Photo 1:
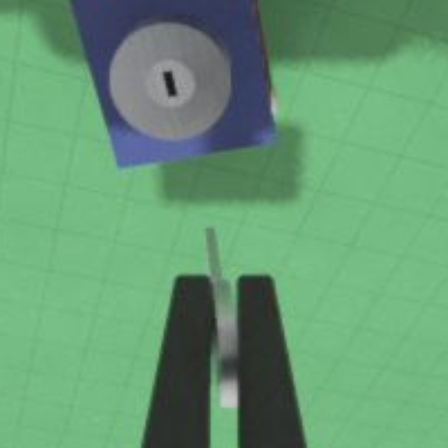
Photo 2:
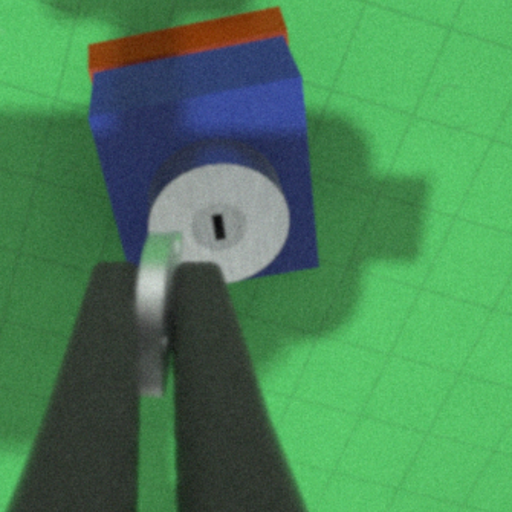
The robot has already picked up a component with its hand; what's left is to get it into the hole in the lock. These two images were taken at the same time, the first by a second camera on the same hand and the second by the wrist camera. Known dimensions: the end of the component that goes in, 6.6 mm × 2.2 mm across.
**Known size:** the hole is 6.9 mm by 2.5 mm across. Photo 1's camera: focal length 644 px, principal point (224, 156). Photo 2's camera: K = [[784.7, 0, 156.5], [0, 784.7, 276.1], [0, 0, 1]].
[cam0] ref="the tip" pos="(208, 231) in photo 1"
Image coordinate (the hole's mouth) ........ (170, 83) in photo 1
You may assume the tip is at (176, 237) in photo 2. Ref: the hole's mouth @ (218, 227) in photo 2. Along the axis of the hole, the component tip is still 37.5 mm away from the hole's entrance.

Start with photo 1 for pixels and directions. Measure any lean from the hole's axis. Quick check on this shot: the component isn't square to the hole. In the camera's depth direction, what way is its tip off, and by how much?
Toward the camera, 11°

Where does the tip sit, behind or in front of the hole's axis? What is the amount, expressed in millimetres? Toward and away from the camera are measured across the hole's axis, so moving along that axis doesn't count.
19 mm behind

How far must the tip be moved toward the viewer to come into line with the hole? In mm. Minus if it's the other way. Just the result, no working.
19

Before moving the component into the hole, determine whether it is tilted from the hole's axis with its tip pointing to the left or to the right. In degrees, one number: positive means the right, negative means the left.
-10

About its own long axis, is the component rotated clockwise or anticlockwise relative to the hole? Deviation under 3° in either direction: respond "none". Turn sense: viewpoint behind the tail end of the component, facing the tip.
clockwise
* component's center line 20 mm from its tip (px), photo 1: (218, 301)
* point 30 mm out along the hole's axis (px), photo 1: (156, 126)
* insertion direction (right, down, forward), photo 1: [0.02, -0.41, 0.91]
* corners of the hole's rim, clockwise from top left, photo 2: (211, 215), (222, 213), (226, 238), (215, 240)
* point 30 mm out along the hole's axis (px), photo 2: (232, 309)
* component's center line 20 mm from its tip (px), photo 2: (164, 285)
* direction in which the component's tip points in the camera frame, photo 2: [0.11, -0.39, 0.91]
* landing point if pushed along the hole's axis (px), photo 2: (169, 140)
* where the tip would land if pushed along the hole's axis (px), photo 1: (214, 160)

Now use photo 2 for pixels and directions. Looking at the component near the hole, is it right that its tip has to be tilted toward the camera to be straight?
Yes

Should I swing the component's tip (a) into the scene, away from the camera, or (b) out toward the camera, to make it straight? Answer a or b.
b
